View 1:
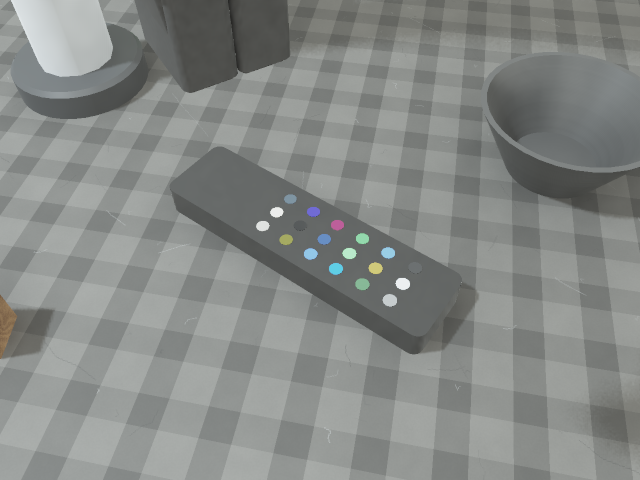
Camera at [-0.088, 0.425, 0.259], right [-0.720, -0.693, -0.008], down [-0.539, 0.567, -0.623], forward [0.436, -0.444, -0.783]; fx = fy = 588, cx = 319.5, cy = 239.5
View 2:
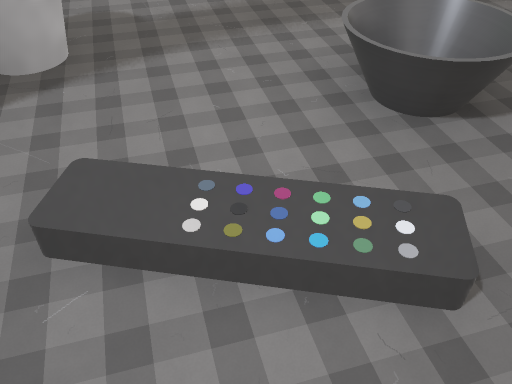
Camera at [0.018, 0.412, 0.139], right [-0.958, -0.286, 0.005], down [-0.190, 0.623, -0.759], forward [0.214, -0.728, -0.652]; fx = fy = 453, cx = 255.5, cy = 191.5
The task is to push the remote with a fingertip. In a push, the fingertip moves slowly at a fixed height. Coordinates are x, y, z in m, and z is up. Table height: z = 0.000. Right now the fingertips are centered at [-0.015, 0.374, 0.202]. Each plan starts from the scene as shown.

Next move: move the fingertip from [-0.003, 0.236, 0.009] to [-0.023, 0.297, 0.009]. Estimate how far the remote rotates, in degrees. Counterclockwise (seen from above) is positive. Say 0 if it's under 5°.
-27

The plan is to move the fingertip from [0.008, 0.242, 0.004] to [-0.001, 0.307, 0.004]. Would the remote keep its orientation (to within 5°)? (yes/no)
no

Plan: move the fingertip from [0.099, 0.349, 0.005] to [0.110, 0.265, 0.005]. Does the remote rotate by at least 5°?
Yes

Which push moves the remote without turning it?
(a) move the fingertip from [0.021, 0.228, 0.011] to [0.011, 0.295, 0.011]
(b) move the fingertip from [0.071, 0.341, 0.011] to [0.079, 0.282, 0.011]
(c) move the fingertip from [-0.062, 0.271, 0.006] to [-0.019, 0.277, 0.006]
(c)

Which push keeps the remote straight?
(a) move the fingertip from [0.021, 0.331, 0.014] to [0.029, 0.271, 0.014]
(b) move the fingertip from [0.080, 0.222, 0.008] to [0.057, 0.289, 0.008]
(b)
